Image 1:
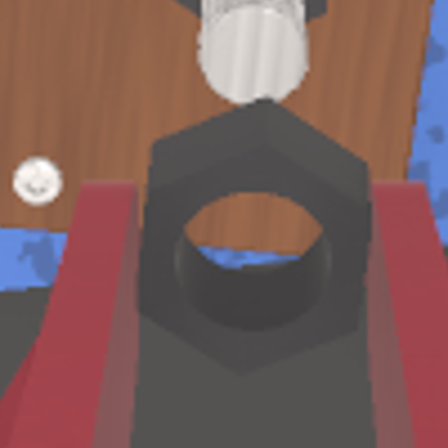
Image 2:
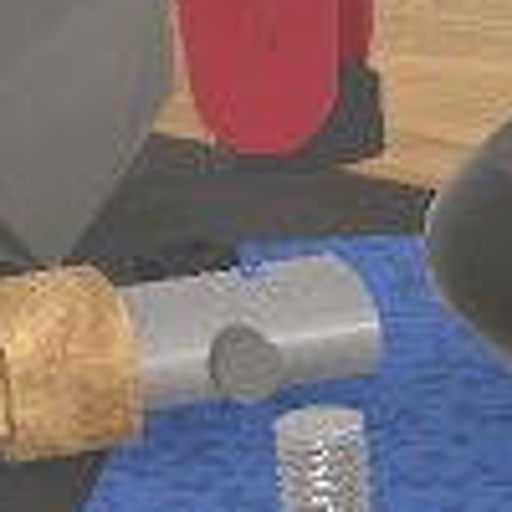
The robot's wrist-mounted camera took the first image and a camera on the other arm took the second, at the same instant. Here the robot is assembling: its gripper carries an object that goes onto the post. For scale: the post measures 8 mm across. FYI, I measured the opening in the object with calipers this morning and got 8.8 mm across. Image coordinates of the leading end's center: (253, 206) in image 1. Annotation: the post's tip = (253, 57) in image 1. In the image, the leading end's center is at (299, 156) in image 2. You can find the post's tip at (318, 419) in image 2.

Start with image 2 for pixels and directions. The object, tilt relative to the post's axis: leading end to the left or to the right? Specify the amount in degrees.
0°
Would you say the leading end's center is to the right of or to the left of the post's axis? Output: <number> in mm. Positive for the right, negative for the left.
0
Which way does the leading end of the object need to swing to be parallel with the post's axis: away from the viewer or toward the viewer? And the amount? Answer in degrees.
0°
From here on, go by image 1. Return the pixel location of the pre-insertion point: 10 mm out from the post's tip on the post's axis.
(253, 116)
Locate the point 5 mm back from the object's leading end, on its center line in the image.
(253, 247)
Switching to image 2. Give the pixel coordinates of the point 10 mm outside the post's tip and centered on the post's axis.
(309, 308)
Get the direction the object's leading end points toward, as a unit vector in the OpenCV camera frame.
[0.11, 0.95, 0.28]
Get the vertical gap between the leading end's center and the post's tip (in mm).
23 mm
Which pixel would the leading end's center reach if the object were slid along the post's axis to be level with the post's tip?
(321, 419)
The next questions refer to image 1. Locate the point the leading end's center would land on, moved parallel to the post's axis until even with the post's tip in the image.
(253, 54)
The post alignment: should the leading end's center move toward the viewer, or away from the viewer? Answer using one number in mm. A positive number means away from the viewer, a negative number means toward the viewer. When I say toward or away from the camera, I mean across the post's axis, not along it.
0
